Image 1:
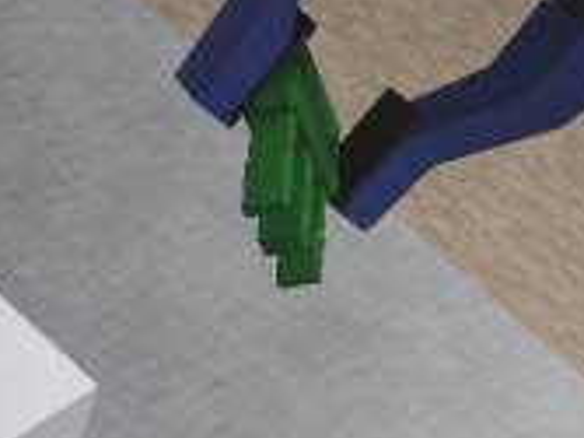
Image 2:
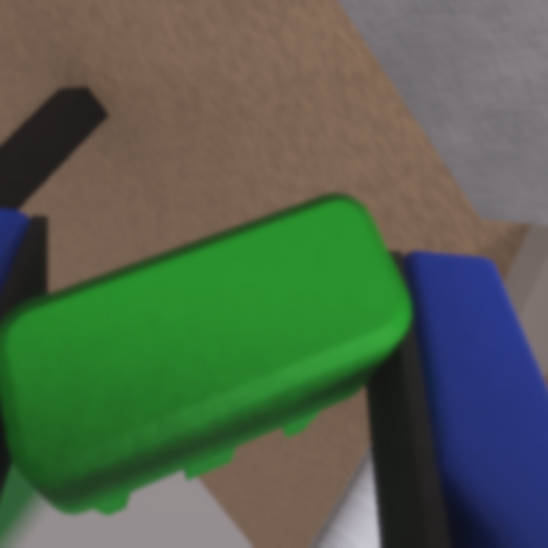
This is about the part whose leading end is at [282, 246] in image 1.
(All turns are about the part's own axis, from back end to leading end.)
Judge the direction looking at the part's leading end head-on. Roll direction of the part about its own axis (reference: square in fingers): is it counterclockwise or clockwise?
clockwise
